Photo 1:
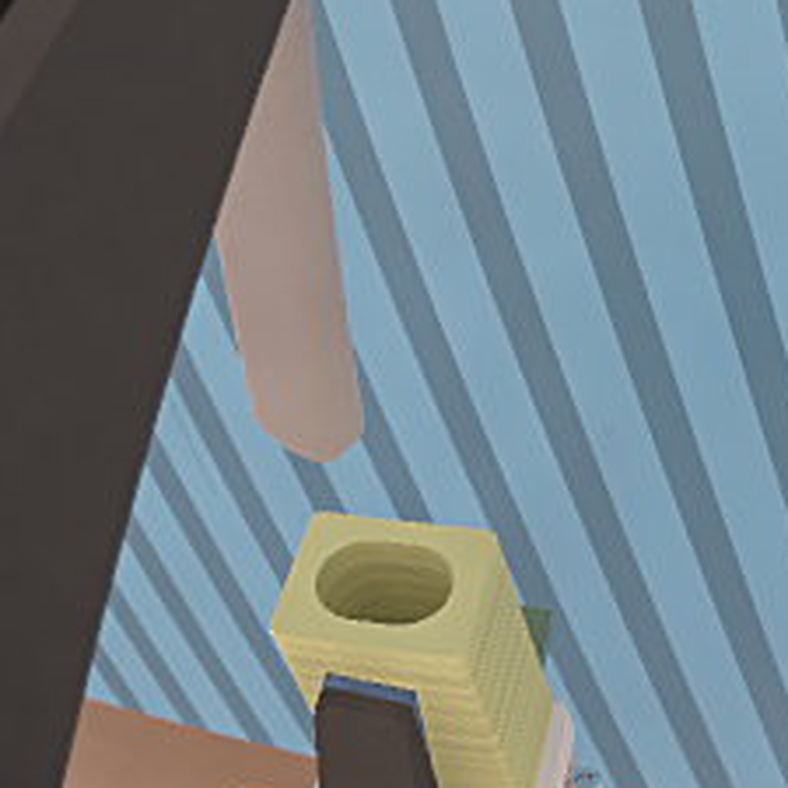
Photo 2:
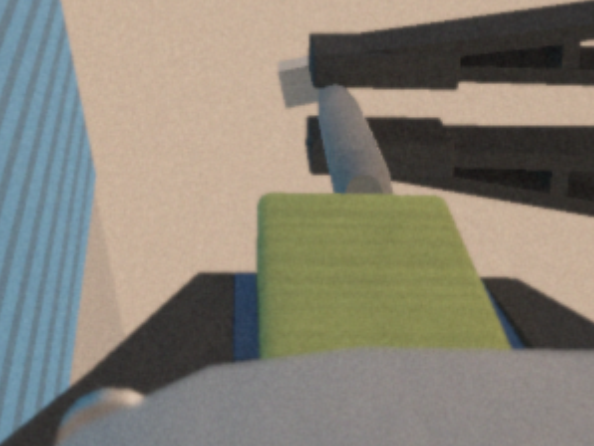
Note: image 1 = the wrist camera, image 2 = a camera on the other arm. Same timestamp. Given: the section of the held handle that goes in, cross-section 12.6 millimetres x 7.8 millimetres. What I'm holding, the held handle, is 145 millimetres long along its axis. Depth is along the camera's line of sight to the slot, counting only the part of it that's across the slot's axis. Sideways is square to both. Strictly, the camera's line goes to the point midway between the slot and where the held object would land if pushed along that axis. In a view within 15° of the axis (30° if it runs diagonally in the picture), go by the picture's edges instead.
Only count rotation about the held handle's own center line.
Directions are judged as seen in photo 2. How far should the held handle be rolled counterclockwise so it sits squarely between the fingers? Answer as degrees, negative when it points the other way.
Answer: -14
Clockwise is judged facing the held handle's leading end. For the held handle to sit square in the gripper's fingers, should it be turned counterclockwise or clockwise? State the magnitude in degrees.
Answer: 14° clockwise
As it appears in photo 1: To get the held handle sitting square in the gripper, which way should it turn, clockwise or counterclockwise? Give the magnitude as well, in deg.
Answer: 14° counterclockwise
